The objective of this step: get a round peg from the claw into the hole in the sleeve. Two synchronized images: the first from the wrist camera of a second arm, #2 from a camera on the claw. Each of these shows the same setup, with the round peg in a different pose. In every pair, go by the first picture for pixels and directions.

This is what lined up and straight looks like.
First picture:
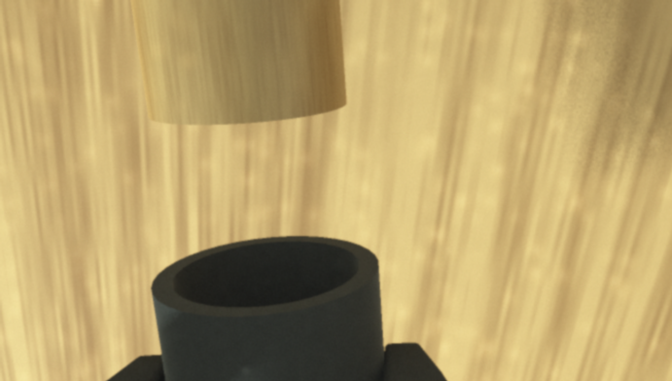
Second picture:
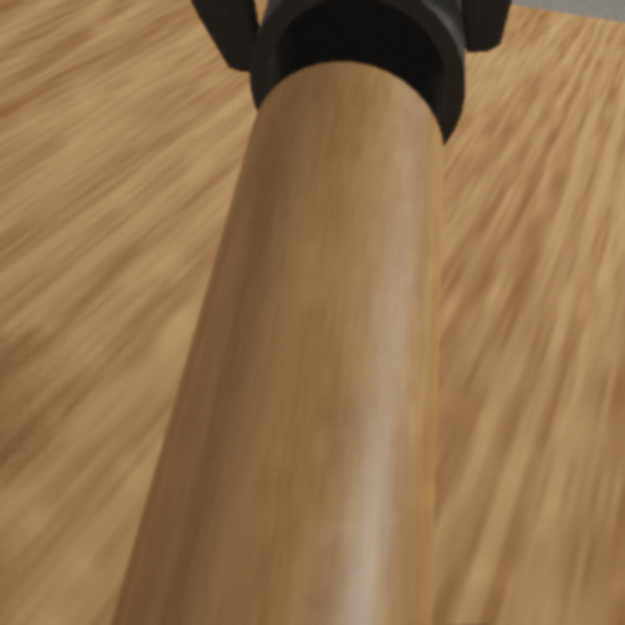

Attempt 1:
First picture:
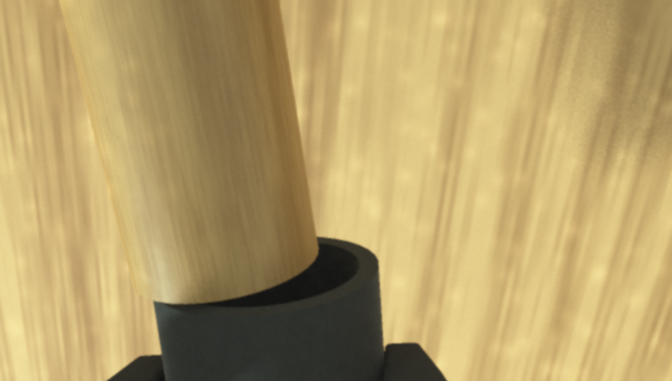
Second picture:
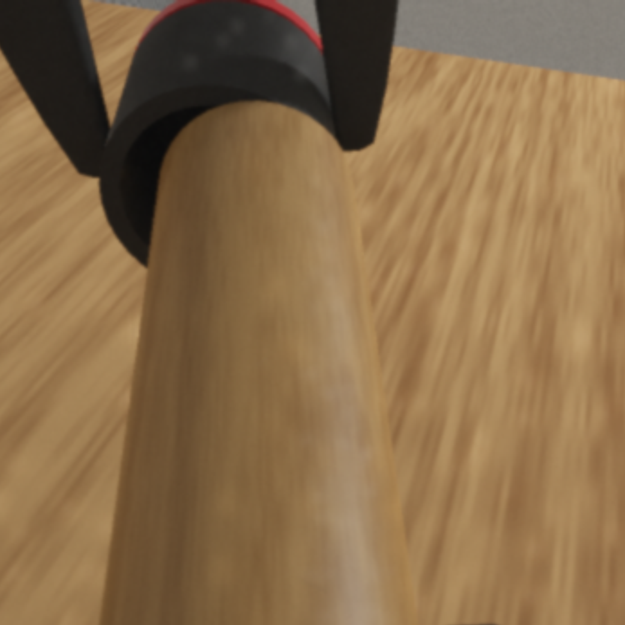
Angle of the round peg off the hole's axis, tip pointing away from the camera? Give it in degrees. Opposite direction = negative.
+2

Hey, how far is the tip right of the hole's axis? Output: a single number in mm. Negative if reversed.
-6.4

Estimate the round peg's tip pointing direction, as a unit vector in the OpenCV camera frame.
[0.10, 0.93, 0.35]

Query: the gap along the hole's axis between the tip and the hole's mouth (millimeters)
2.0 mm

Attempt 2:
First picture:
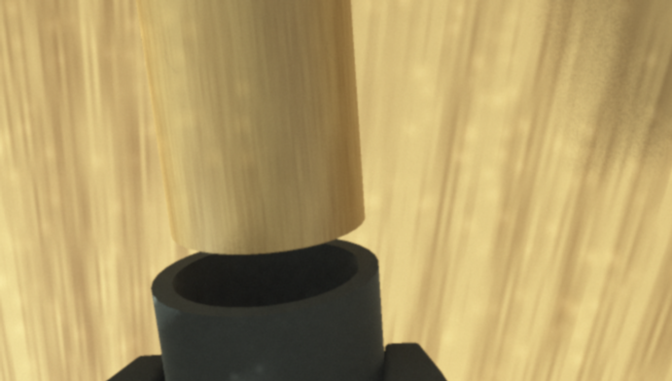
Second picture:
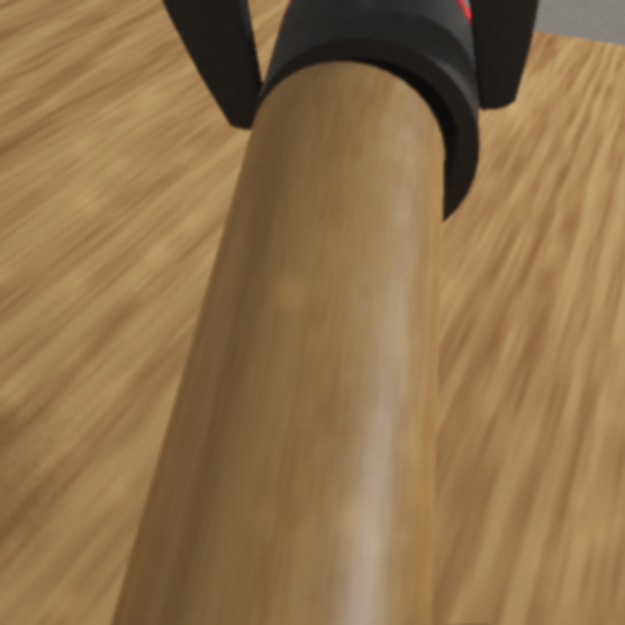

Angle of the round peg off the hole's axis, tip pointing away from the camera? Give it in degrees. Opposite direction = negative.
0

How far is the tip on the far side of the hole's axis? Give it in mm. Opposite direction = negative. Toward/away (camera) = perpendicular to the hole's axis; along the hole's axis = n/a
-3.8

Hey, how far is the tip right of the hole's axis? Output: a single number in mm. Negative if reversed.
+1.2

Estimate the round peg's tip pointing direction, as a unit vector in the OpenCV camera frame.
[0.04, 0.95, 0.31]

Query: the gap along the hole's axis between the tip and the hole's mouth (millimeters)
9.4 mm

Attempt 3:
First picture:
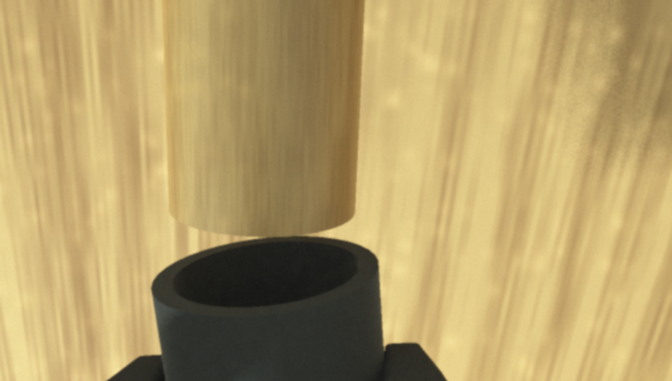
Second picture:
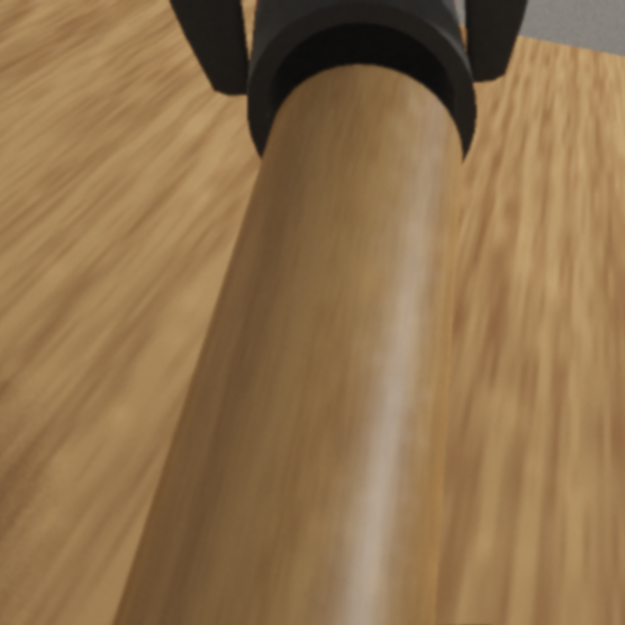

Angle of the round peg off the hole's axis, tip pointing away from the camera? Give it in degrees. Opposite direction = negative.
+2

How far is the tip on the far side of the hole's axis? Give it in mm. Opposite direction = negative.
+2.5

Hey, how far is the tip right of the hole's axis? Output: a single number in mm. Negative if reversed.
+0.5

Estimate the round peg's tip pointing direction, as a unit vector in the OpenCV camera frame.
[-0.07, 0.95, 0.31]

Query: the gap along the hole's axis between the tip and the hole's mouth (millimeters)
10.1 mm

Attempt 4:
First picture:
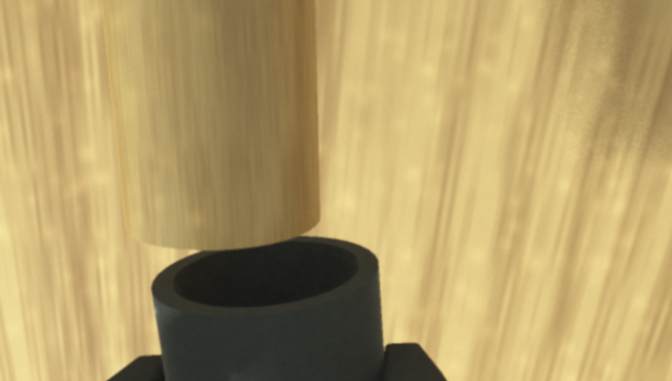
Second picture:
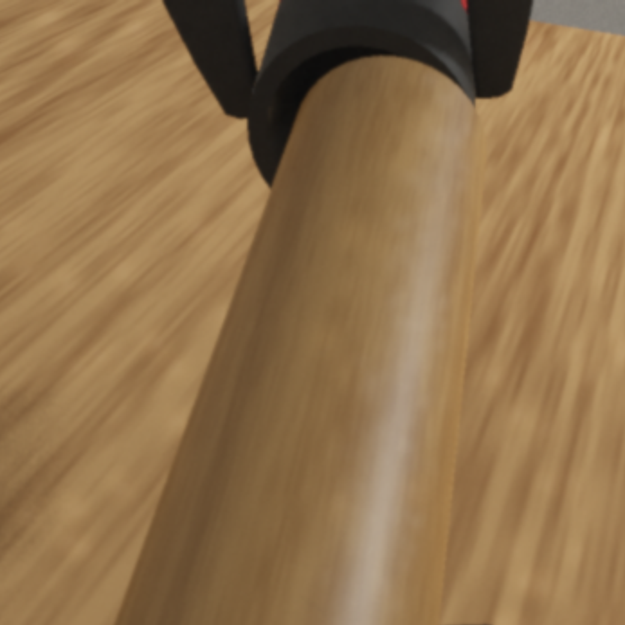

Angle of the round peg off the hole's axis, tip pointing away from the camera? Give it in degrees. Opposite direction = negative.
+1

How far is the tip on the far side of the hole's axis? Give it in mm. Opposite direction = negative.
-0.9

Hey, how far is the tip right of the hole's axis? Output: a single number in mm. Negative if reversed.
-5.7

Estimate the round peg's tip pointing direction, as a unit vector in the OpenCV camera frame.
[-0.02, 0.95, 0.31]

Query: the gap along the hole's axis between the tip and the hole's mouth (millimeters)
9.8 mm

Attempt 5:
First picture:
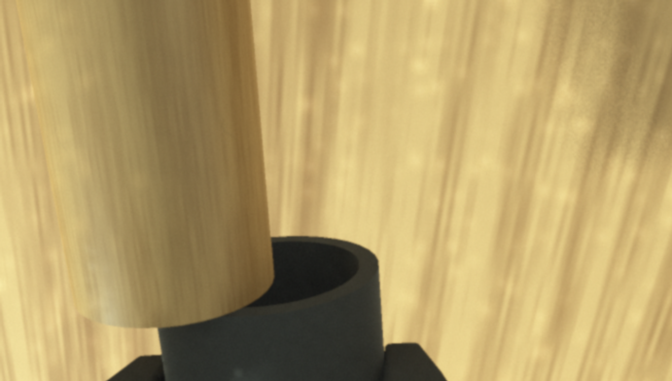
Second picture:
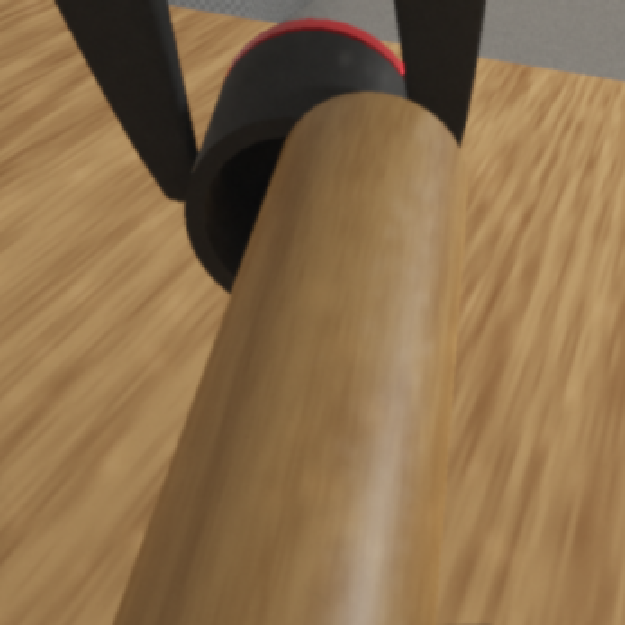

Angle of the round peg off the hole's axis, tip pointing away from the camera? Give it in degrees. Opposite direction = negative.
+3

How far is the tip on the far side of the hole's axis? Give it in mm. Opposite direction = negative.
-3.0

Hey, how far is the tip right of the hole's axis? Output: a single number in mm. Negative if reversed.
-14.4

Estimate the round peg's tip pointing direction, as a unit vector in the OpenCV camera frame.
[0.01, 0.94, 0.35]

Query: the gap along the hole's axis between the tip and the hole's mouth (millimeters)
1.0 mm
